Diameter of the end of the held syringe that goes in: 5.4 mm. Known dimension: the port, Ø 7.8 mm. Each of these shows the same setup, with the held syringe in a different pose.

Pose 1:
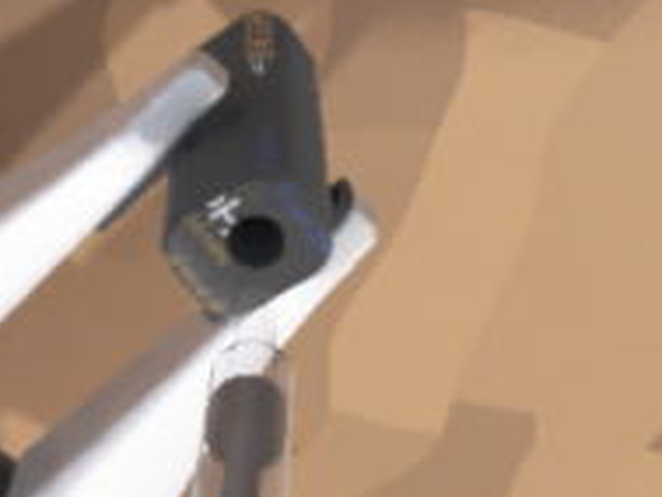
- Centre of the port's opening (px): (255, 242)
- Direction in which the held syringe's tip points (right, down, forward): [0.07, -0.60, 0.79]

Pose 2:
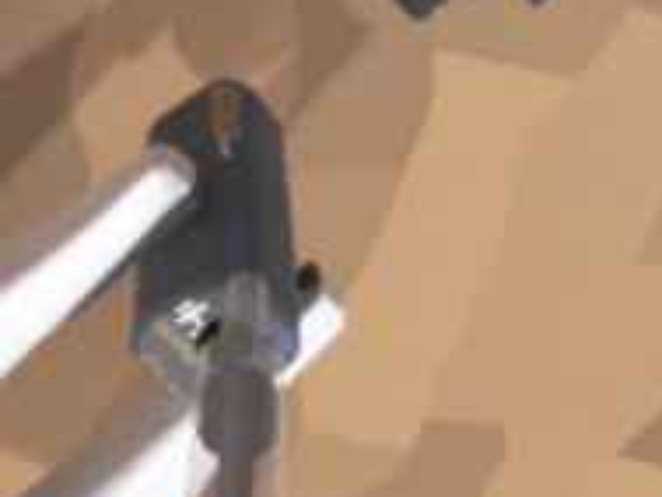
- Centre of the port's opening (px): (225, 342)
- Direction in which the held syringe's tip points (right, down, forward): [0.05, -0.64, 0.77]

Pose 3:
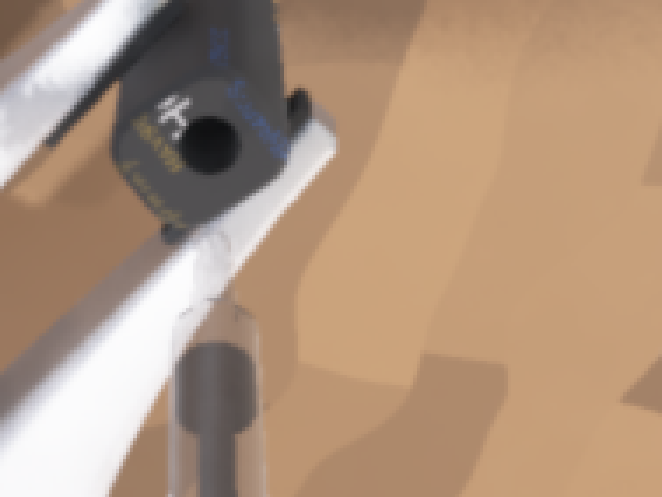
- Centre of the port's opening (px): (209, 145)
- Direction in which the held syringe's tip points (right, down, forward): [-0.02, -0.72, 0.69]

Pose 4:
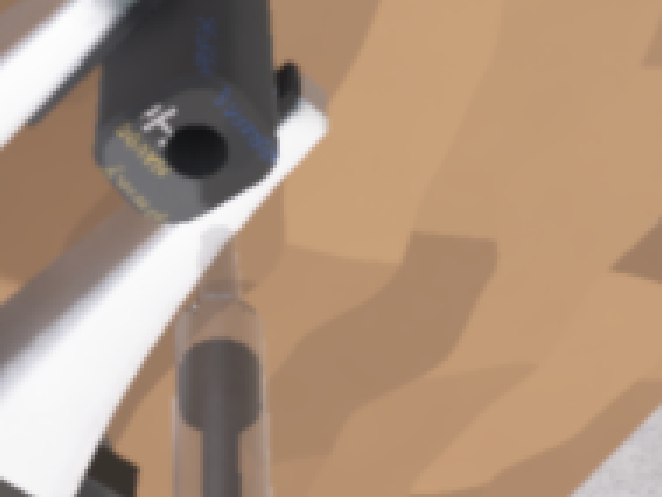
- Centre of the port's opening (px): (195, 151)
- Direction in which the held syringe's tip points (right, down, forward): [-0.01, -0.73, 0.68]

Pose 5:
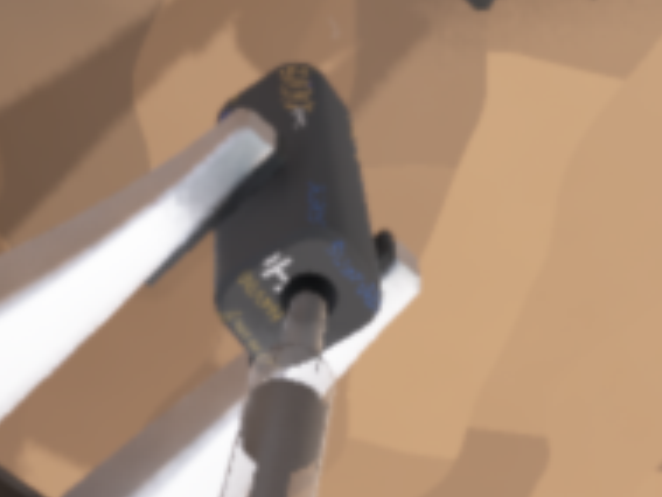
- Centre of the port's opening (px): (307, 298)
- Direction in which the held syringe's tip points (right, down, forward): [0.16, -0.59, 0.79]

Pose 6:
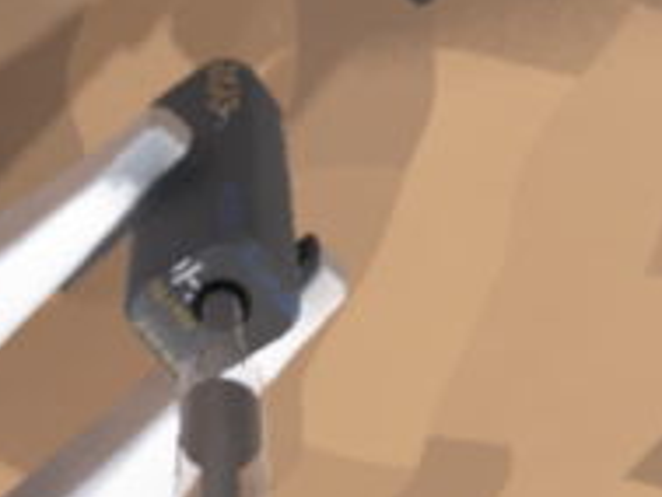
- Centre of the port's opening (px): (221, 305)
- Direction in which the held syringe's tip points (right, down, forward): [0.00, -0.60, 0.80]

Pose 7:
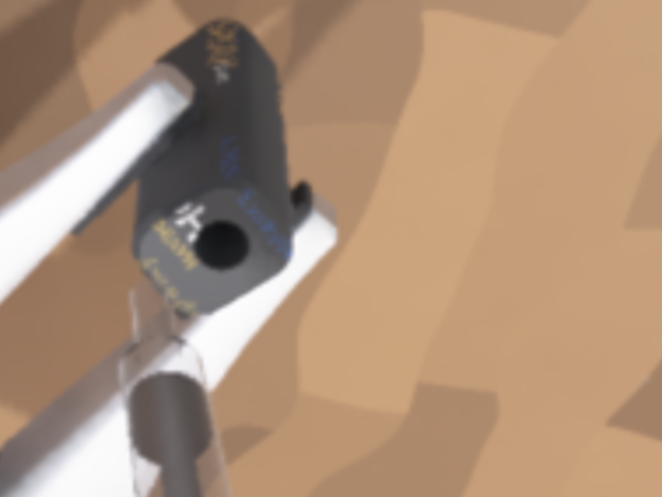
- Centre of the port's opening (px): (221, 245)
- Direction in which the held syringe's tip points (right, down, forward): [-0.13, -0.62, 0.77]

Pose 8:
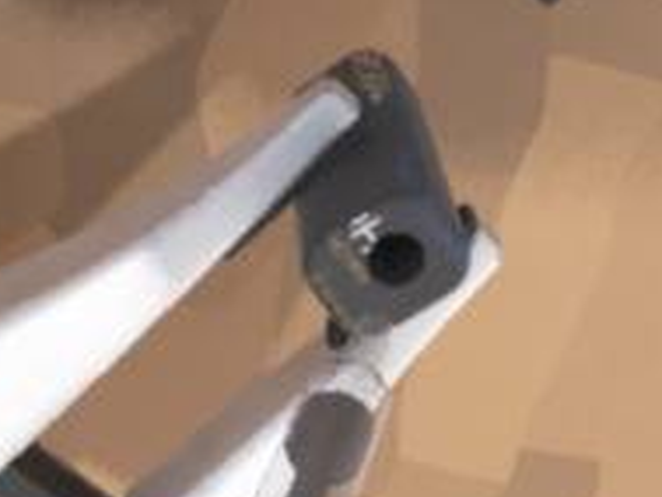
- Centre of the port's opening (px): (395, 259)
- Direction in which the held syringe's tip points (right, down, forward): [0.29, -0.54, 0.79]
